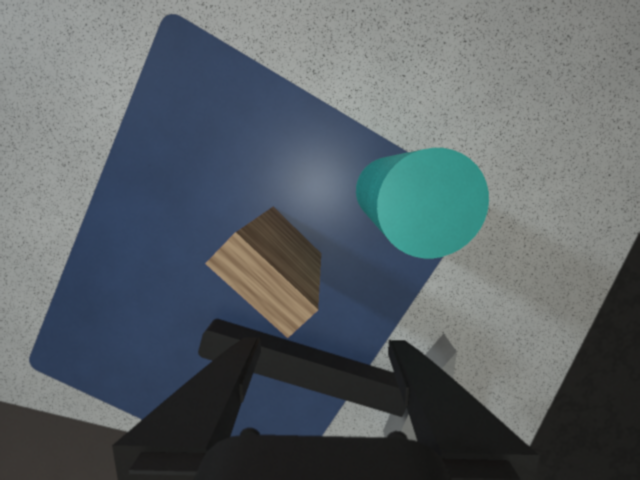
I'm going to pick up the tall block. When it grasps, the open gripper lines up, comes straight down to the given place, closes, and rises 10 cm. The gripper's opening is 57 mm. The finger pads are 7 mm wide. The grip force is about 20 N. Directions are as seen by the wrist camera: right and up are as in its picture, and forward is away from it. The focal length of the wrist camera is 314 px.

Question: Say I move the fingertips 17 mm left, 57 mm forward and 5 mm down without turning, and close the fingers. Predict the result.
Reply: The fingers miss it, and close on air.
